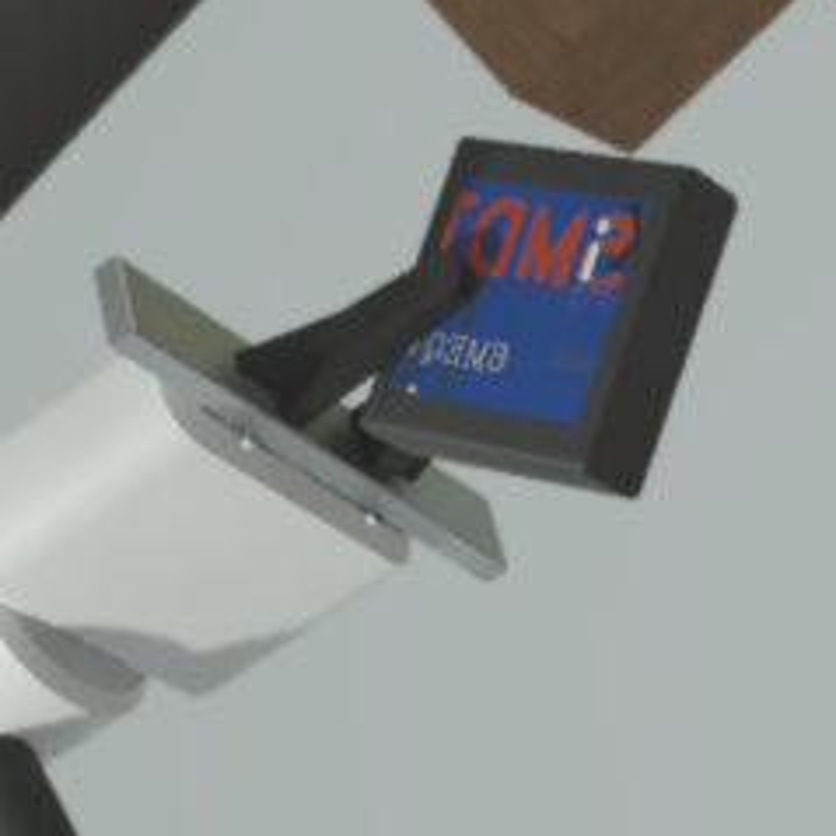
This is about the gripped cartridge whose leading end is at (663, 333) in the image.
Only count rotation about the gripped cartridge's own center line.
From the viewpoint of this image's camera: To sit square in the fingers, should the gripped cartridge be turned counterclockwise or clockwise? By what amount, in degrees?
5 degrees clockwise
